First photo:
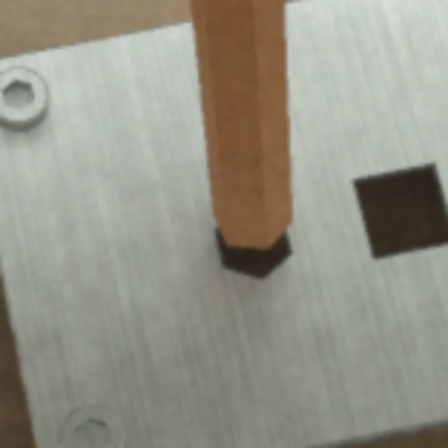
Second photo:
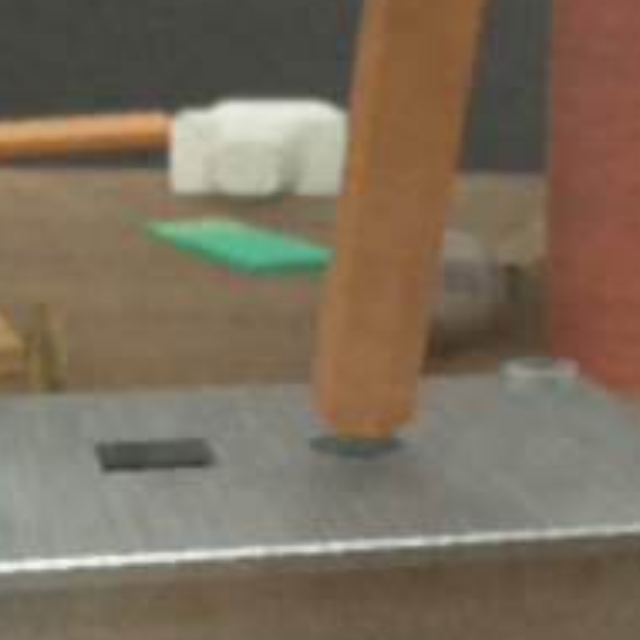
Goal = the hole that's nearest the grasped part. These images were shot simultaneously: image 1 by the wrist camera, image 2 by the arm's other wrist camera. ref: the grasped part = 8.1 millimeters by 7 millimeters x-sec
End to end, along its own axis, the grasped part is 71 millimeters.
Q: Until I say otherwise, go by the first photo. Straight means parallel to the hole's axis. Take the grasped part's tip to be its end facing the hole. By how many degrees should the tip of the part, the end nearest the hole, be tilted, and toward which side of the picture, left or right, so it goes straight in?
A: 11° to the left
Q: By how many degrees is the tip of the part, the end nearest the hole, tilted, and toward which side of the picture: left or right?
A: 11° to the right
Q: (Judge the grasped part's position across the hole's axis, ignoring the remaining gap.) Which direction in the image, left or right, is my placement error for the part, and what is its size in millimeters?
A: Left, 1 mm
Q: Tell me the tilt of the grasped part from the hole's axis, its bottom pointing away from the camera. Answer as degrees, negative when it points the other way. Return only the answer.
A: -14
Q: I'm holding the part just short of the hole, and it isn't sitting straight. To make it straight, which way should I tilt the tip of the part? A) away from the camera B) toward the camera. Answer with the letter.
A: A
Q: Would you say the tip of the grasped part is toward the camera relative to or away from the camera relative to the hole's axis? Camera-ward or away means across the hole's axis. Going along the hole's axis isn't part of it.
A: Away
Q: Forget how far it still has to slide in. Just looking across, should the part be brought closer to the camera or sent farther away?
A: closer
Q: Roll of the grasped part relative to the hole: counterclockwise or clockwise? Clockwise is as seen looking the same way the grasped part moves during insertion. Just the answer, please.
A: Counterclockwise
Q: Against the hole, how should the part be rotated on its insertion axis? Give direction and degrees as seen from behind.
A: Clockwise 8°
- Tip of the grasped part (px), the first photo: (252, 217)
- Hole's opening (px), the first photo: (253, 241)
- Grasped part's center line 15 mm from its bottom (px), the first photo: (245, 123)
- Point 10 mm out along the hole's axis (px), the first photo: (262, 208)
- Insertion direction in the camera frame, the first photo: [0.00, 0.24, 0.97]
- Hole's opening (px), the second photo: (356, 444)
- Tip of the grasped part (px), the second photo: (361, 411)
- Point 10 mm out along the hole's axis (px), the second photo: (357, 318)
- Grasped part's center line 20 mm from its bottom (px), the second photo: (396, 174)
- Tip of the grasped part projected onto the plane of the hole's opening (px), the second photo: (360, 449)
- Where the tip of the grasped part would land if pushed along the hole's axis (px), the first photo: (249, 227)
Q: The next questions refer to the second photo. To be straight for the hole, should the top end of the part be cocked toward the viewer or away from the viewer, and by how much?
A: Away from the viewer, 17°
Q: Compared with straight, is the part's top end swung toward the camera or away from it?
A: The top end is swung toward the camera.
